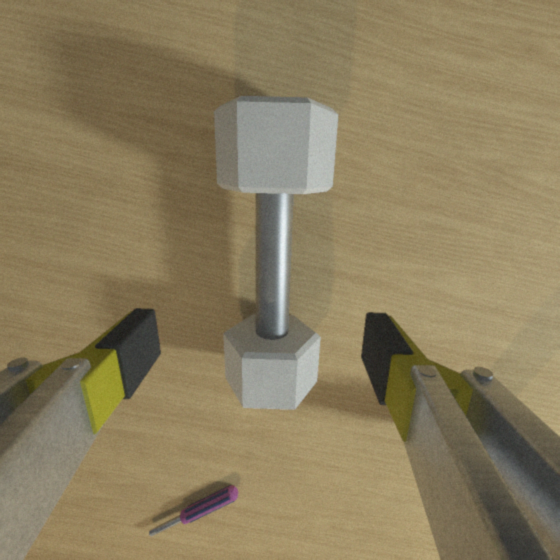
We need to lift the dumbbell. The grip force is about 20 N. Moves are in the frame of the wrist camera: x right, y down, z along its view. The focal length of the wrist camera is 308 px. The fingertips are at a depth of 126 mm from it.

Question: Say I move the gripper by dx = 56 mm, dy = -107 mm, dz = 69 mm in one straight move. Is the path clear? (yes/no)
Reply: no
